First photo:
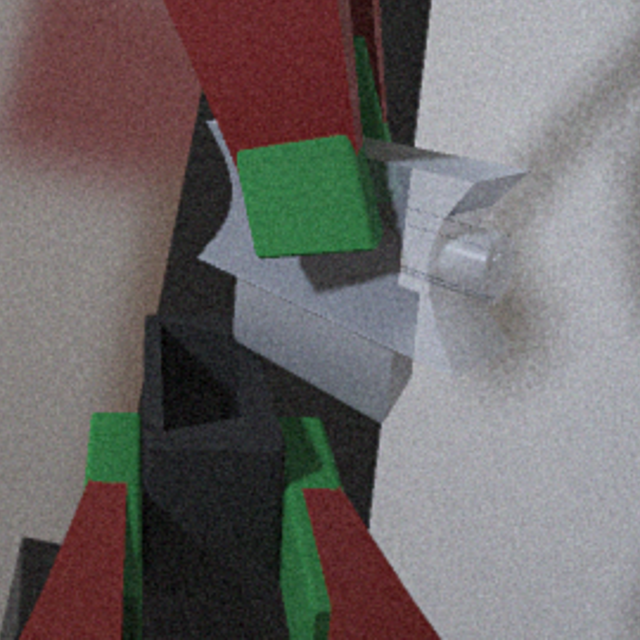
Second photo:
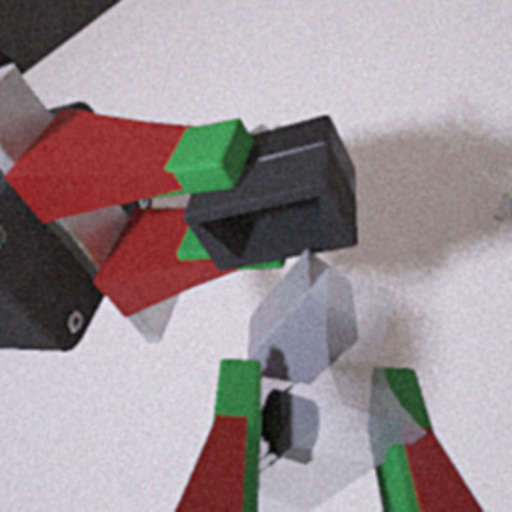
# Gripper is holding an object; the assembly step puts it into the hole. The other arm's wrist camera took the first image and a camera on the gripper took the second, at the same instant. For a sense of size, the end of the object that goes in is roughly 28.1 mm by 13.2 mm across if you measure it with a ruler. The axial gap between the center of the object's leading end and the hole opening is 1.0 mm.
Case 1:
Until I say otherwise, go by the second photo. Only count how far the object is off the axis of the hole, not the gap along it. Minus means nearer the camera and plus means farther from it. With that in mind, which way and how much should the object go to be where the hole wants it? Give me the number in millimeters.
-17.0 mm
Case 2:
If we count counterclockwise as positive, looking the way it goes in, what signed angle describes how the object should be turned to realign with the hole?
-39°
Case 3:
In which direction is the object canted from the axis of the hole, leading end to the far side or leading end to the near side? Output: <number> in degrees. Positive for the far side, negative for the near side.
0
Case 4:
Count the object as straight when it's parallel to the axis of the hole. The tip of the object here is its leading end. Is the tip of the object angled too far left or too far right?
Too far left
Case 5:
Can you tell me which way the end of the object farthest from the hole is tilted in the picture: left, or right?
Right
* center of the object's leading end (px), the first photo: (327, 367)
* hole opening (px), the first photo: (204, 370)
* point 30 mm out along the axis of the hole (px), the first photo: (208, 187)
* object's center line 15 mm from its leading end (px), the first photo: (335, 273)
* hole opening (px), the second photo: (268, 231)
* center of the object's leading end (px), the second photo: (302, 291)
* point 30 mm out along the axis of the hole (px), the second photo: (248, 370)
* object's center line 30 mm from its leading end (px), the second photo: (308, 439)
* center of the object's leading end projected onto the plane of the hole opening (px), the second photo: (302, 287)
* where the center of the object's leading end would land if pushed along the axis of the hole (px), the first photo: (327, 373)
